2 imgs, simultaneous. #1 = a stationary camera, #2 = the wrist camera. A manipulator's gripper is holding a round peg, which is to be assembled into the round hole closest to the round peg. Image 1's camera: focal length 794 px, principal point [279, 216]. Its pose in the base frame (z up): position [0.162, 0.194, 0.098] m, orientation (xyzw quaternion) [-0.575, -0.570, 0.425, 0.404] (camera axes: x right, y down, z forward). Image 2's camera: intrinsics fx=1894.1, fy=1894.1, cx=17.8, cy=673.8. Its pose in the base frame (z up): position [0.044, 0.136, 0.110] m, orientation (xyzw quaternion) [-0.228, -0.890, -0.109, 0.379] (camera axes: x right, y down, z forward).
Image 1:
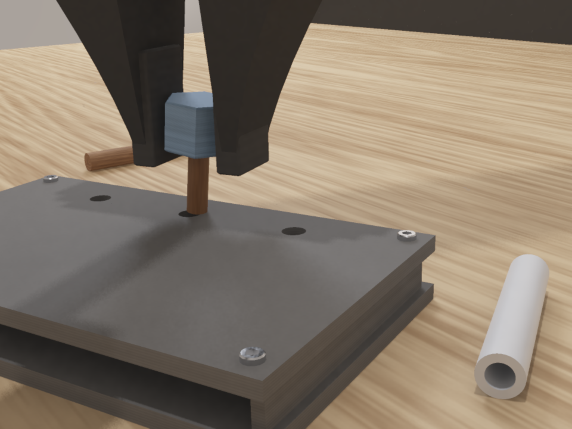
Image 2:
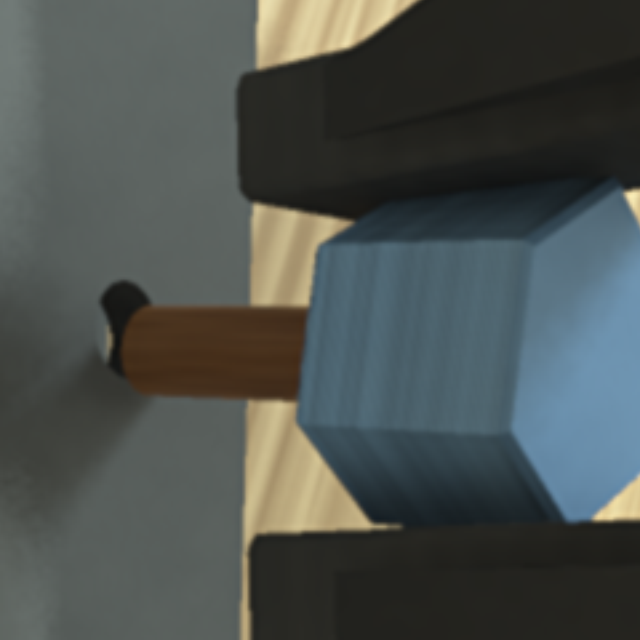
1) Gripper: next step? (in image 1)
Tilt the round peg's back end 5 degrees to the left and 4 degrees further from the camera, pivoting on its leading end. Move the round peg 2.1 mm to the left and 0.8 mm nearer to the camera. Then guide it straight in.
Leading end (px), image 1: [197, 210]
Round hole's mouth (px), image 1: [189, 213]
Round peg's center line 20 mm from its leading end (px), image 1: [199, 142]
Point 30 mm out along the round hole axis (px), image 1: [182, 107]
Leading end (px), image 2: [151, 351]
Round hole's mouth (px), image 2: [127, 329]
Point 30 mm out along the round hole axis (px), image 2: [546, 272]
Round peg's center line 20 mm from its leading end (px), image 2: [410, 356]
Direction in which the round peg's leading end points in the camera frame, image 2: [-0.71, -0.13, 0.69]
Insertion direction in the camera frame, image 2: [-0.73, -0.02, 0.69]
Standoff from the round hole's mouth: 0.5 mm
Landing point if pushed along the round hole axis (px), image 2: [145, 351]
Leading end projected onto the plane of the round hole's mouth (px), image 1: [197, 212]

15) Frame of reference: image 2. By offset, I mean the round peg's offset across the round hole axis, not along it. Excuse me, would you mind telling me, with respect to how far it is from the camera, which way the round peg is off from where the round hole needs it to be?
Too far from the camera
